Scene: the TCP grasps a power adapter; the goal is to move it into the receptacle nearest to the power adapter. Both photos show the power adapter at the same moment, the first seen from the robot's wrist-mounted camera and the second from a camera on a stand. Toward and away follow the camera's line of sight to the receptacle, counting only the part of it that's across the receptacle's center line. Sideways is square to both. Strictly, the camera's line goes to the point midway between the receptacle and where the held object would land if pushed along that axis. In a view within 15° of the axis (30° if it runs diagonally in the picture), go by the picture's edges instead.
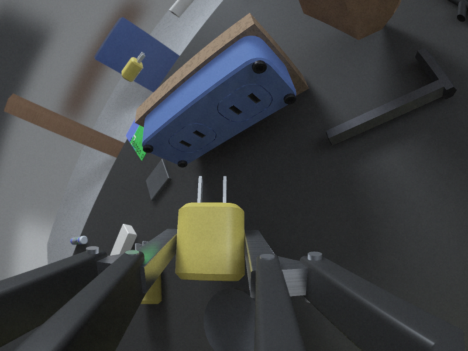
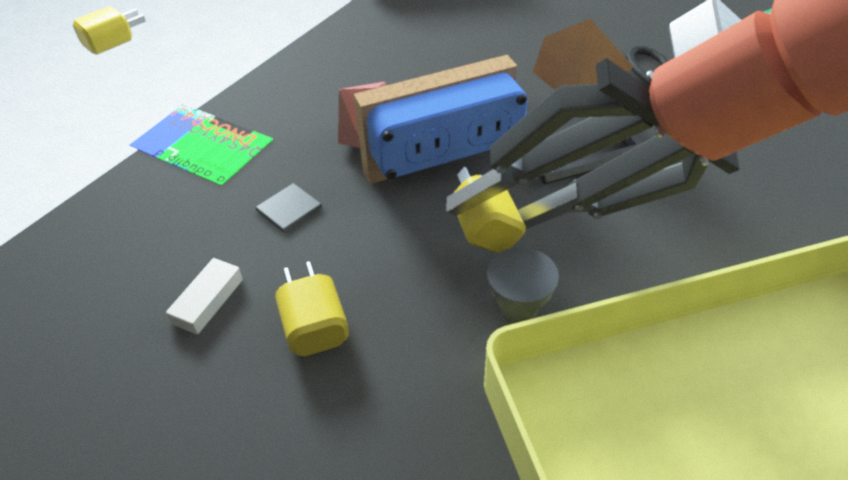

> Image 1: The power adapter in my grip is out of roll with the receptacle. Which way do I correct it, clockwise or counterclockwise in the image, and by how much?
Counterclockwise, by 39°.
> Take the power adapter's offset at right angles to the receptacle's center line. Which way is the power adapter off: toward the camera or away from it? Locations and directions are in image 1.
Toward the camera, 8.1 mm.
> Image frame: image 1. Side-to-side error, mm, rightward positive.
10.4 mm
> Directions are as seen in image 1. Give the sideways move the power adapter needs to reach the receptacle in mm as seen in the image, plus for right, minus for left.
-10.4 mm
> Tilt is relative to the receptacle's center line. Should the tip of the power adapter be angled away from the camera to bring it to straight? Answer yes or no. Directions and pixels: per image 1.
yes
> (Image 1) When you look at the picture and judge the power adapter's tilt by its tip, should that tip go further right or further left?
The tip should go further left.
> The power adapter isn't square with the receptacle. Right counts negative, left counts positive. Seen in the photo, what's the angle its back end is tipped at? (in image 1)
7°
